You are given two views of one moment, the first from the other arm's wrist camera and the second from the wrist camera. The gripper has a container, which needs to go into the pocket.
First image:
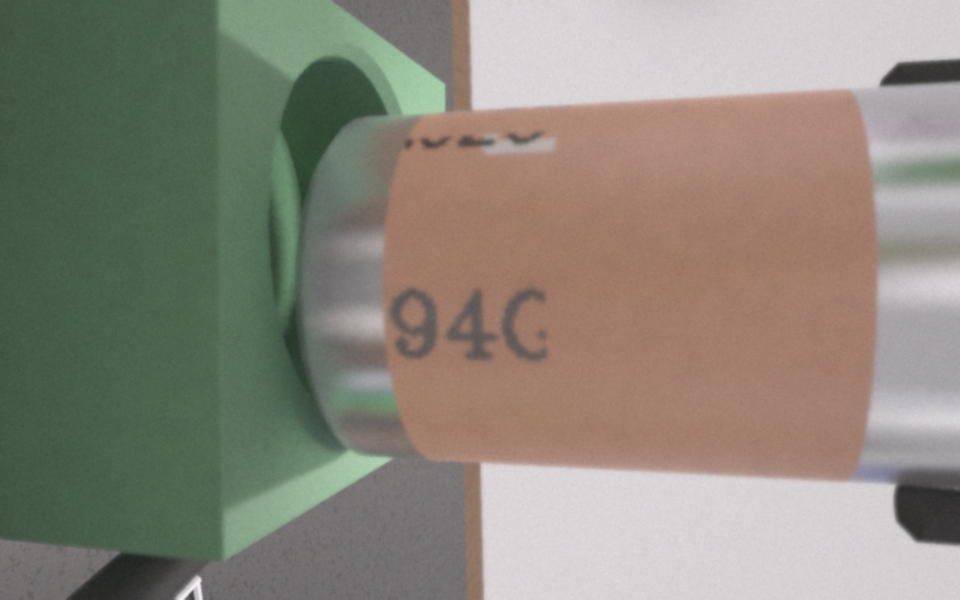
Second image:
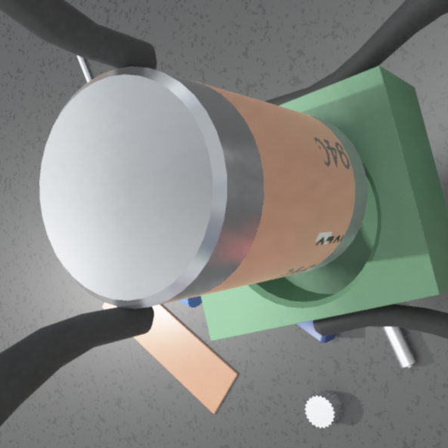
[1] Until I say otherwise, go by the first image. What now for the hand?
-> Move the container 0.8 cm up in the image and 0.3 cm away from the camera. Then guide it straight in.
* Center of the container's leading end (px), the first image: x=366, y=287
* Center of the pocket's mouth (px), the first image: x=361, y=236
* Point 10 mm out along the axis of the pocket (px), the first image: x=422, y=235
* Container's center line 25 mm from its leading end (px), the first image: x=526, y=287
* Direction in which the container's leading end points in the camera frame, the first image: [-0.97, 0.00, 0.26]
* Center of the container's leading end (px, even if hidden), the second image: x=294, y=193
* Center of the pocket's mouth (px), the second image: x=295, y=219
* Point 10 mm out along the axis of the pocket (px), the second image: x=281, y=220
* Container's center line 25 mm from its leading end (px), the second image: x=257, y=192
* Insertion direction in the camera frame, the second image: [0.48, -0.03, 0.88]
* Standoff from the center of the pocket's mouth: 0.2 cm
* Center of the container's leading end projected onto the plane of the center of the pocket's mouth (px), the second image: x=297, y=193
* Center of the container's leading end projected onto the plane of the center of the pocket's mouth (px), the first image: x=354, y=287
